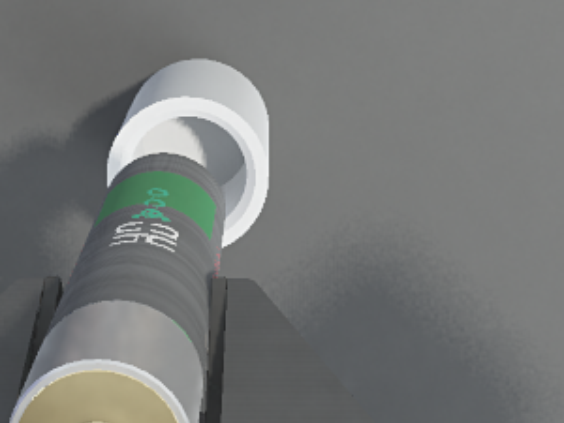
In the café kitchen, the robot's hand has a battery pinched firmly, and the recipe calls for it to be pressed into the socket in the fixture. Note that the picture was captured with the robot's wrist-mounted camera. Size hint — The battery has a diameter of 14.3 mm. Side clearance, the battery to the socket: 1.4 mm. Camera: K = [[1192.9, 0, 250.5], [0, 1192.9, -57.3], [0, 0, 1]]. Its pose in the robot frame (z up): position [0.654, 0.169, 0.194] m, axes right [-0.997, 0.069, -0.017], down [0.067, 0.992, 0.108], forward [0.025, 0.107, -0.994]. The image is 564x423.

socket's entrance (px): [187, 176]
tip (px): [165, 210]
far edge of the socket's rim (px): [173, 232]
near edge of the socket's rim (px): [201, 120]
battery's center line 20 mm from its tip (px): [145, 282]
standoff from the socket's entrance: 32.4 mm
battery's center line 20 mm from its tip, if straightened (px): [147, 276]
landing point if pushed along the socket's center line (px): [185, 135]
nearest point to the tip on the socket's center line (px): [168, 260]
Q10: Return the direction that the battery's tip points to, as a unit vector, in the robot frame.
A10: [-0.01, -0.03, -1.00]
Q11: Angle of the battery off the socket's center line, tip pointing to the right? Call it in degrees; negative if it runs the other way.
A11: 0
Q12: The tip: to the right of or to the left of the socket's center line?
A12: left
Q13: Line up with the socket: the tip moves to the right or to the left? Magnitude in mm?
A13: 1.8 mm right
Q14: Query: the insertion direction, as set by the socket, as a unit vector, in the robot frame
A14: [0.00, 0.00, -1.00]
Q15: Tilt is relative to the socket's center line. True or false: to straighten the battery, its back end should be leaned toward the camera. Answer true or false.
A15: true
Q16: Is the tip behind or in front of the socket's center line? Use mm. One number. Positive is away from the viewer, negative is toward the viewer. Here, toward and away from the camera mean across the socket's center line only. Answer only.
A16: -5.8
